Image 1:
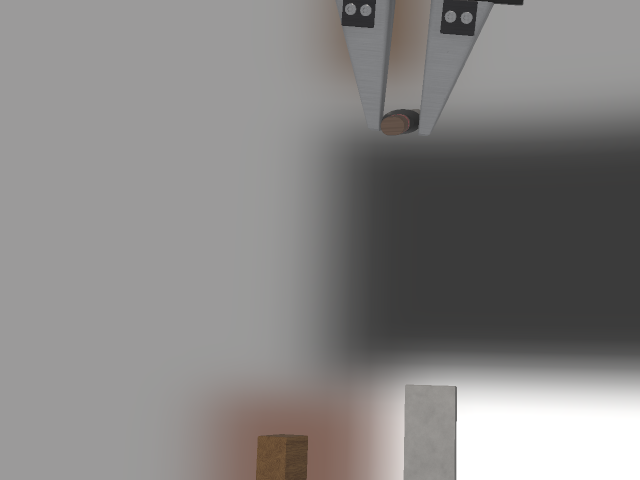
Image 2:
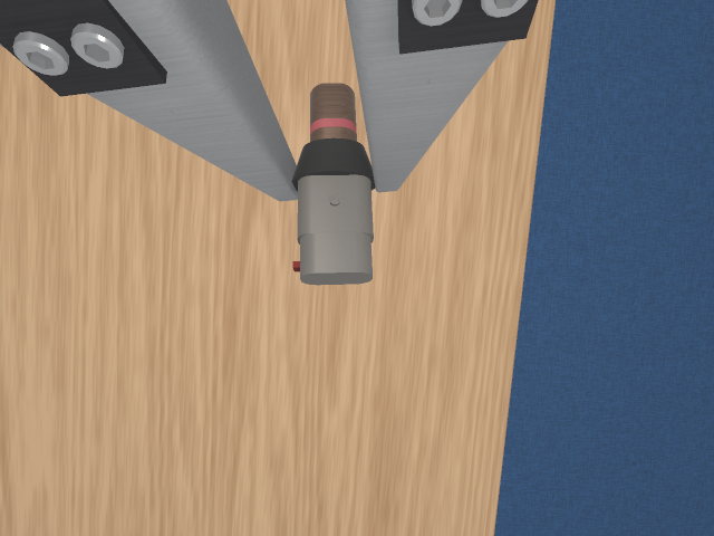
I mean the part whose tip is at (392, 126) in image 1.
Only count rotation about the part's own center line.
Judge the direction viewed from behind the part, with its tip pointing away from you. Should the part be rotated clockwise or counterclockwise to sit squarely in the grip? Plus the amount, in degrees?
9 degrees counterclockwise
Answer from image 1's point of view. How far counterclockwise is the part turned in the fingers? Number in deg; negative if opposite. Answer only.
9
